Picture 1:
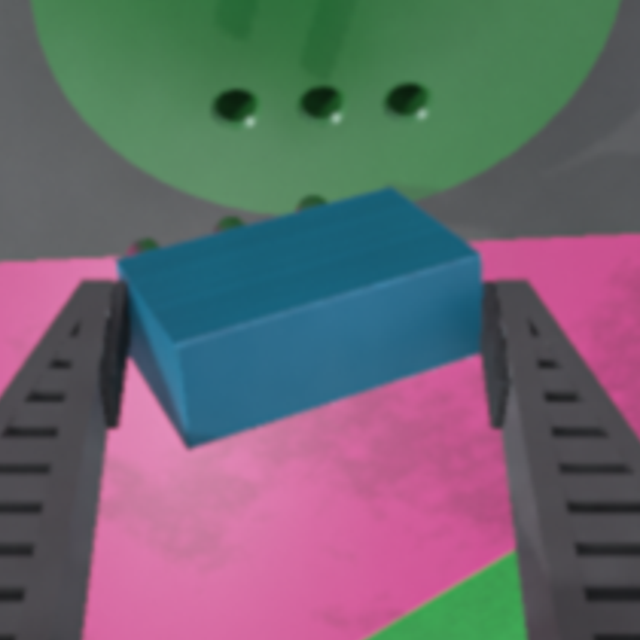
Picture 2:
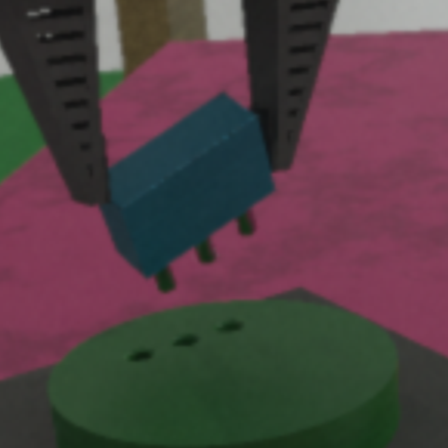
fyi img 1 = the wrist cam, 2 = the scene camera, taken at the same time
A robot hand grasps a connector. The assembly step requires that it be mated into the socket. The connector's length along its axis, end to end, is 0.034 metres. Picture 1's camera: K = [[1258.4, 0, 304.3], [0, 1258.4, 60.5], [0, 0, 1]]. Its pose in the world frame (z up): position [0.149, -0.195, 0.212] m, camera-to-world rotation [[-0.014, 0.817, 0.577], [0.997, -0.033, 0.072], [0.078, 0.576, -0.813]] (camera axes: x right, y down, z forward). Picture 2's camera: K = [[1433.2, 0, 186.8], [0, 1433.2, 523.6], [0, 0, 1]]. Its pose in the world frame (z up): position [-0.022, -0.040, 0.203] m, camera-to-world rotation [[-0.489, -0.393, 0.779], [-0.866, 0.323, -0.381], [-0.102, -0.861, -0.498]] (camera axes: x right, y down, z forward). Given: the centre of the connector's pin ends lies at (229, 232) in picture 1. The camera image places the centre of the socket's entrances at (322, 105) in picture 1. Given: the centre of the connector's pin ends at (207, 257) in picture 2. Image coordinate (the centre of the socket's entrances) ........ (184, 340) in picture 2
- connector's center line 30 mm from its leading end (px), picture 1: (324, 332)
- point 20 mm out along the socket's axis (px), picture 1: (336, 202)
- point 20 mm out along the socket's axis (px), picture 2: (175, 258)
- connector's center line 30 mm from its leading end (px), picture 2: (177, 162)
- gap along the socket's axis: 14 mm
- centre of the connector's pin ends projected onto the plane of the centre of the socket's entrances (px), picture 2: (213, 312)
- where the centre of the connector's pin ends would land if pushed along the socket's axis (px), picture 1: (226, 164)
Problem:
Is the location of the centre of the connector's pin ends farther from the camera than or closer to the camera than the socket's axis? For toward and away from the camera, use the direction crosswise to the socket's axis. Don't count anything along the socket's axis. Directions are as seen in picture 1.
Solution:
farther
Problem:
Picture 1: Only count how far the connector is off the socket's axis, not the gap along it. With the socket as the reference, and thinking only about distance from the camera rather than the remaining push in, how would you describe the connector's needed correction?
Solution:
Closer to the camera
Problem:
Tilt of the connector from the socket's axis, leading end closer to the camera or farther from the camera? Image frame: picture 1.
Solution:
farther
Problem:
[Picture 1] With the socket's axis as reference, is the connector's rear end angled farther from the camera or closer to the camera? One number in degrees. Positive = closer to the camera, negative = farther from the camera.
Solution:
17
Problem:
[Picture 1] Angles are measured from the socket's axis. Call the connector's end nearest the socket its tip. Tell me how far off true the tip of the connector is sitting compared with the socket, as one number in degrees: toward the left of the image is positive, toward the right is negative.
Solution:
21°
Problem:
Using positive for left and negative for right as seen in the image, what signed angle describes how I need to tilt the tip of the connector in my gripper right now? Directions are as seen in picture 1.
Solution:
-21°
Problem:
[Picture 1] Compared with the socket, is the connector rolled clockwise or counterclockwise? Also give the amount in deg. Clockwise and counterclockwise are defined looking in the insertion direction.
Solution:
counterclockwise, 1°
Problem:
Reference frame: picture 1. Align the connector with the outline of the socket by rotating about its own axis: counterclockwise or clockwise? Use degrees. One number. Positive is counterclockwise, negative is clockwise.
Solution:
-1
